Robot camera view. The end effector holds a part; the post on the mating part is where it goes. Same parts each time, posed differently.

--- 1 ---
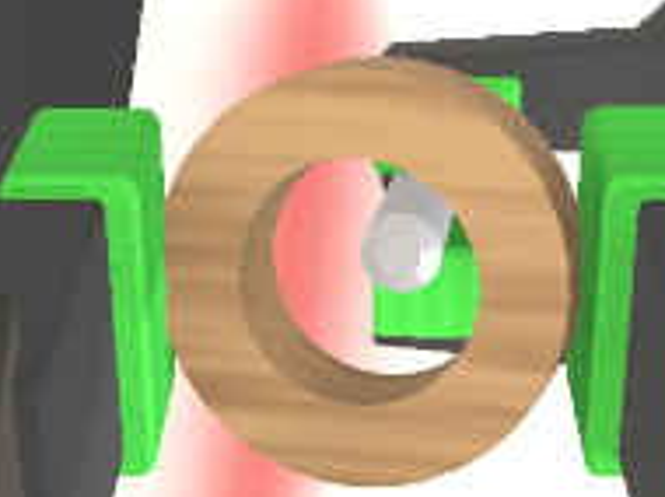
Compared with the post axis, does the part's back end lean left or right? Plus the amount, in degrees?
left, 10°
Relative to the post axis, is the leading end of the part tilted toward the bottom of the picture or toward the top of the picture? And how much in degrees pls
down, 1°
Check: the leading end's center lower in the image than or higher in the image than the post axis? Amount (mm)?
higher, 2.8 mm
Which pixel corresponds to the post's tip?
(399, 257)
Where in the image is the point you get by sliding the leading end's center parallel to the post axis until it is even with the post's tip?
(399, 225)

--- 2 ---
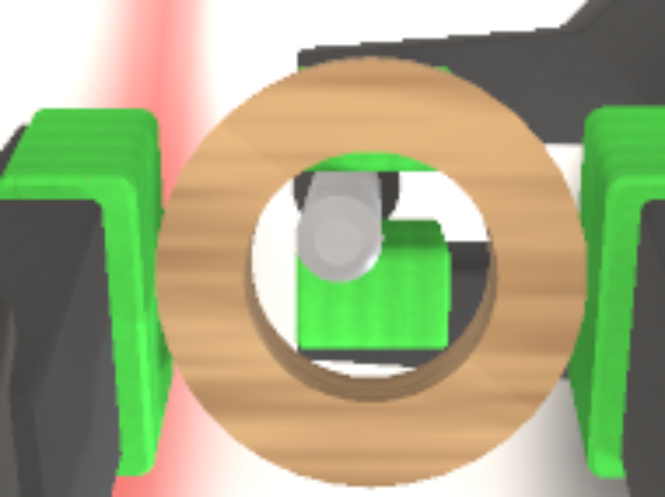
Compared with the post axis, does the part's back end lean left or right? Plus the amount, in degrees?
0°
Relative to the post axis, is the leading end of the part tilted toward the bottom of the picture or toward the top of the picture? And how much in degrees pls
0°
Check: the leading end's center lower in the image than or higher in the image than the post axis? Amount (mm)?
lower, 1.1 mm
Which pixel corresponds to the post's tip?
(338, 241)
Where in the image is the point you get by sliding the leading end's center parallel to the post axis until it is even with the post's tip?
(370, 256)

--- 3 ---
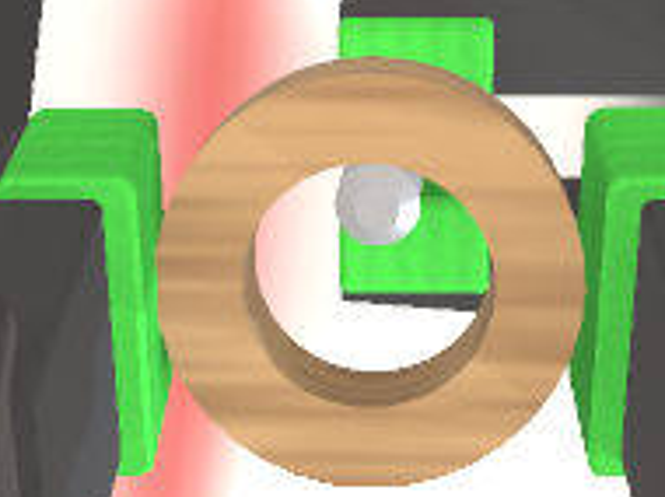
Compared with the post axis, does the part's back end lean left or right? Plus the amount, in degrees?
0°
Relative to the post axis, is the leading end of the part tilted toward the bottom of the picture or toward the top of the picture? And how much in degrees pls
0°
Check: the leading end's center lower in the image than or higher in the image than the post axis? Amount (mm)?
lower, 2.5 mm
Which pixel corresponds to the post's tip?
(376, 208)
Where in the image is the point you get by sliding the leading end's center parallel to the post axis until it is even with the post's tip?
(376, 237)

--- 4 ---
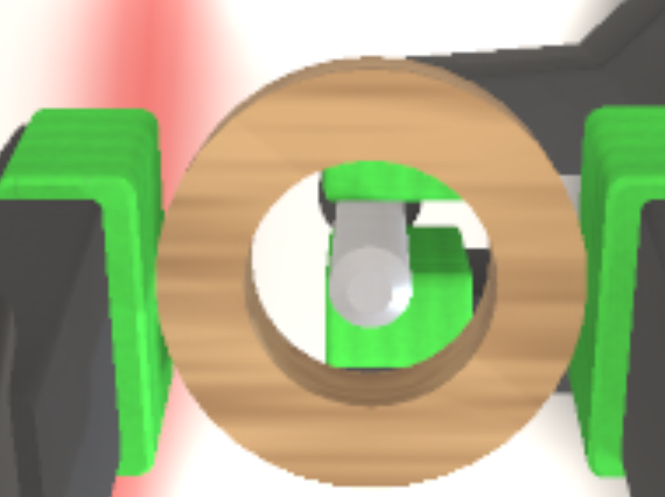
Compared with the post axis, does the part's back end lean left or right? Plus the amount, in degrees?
0°
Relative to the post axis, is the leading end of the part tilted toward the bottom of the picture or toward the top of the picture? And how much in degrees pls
0°
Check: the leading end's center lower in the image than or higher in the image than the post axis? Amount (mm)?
higher, 4.8 mm
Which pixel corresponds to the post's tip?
(370, 292)
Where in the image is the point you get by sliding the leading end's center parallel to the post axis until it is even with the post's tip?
(370, 236)

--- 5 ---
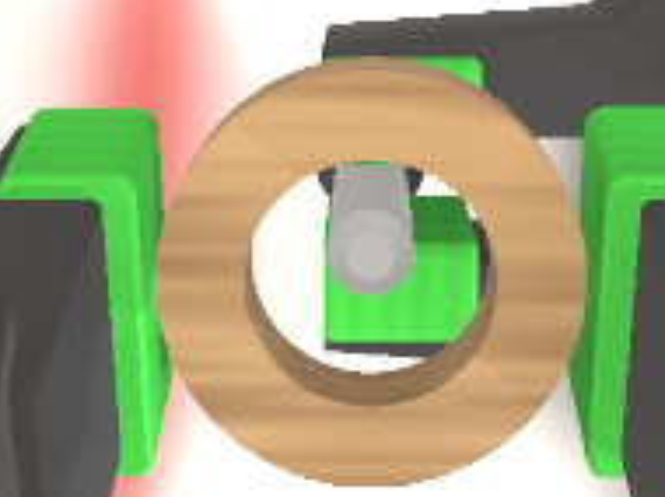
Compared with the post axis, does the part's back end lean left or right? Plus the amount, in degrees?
0°
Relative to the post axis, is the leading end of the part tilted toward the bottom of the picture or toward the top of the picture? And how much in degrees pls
0°
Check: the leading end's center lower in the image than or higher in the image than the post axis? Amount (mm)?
0.0 mm
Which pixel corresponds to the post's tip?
(370, 257)
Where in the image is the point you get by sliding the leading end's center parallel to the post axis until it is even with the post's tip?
(370, 257)
